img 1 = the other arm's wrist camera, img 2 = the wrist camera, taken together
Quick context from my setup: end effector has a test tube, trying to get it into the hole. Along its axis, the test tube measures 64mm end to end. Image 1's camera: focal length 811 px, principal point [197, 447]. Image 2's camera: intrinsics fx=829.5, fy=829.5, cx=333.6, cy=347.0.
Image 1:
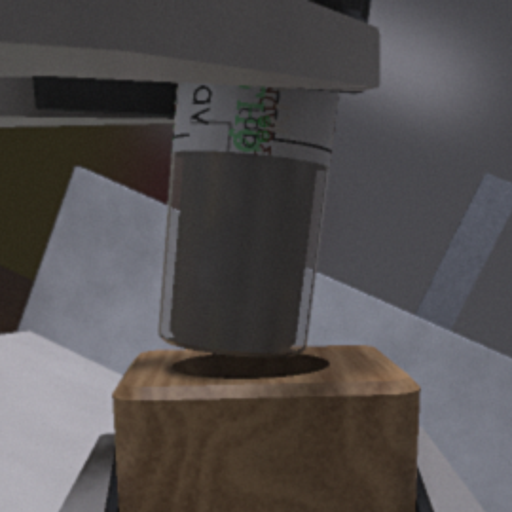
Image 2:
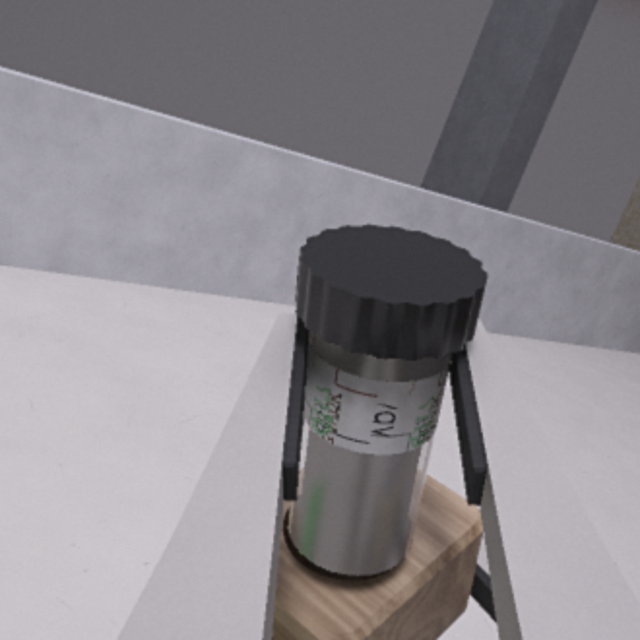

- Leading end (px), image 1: [231, 346]
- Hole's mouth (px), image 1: [250, 364]
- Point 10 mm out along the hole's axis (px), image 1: [249, 309]
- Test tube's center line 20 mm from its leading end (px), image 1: [243, 231]
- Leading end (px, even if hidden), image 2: [349, 532]
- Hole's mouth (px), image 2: [348, 527]
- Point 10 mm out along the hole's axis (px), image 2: [350, 495]
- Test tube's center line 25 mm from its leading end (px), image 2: [365, 439]
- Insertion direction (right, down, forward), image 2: [-0.04, 0.81, 0.59]
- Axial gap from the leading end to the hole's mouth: 3.9 mm
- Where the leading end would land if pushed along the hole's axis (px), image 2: [348, 544]
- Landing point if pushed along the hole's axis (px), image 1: [231, 367]
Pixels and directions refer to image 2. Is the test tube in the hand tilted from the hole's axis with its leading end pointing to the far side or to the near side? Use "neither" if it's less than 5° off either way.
Near side
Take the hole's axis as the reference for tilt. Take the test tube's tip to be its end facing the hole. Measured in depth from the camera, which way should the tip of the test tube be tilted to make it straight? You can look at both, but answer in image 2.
Away from the camera
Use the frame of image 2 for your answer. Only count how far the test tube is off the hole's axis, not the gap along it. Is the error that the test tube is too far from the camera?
No
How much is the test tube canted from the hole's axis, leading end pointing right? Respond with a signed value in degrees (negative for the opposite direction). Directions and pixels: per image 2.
-4
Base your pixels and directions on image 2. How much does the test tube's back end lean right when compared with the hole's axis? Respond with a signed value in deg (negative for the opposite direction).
+4
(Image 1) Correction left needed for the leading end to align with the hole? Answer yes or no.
No
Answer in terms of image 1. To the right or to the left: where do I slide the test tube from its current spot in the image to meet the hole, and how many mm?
To the right, 3.4 mm
